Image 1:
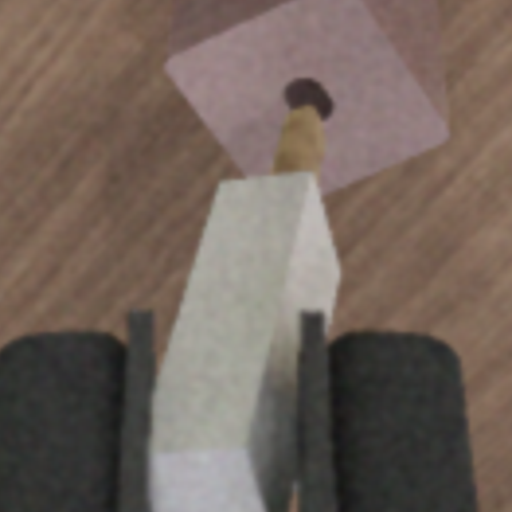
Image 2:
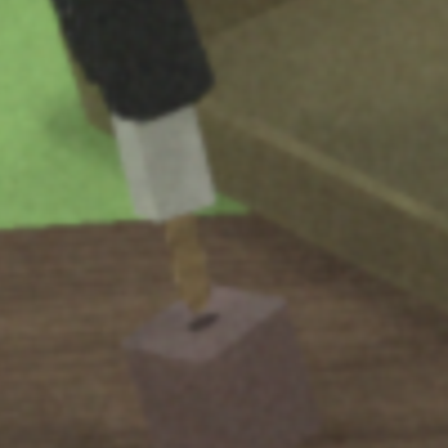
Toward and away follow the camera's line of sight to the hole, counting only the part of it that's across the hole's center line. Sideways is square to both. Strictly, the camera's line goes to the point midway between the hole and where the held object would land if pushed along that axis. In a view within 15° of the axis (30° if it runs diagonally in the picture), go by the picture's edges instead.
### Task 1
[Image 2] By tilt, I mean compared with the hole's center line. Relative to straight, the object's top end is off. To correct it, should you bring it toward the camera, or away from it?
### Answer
toward
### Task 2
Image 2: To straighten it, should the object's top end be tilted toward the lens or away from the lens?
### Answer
Toward the lens, 9 degrees.
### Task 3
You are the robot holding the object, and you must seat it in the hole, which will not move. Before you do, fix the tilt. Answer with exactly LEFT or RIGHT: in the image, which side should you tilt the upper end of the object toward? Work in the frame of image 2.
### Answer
LEFT
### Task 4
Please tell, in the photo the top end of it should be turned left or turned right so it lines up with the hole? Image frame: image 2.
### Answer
left
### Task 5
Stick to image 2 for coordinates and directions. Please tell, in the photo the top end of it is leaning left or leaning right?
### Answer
right
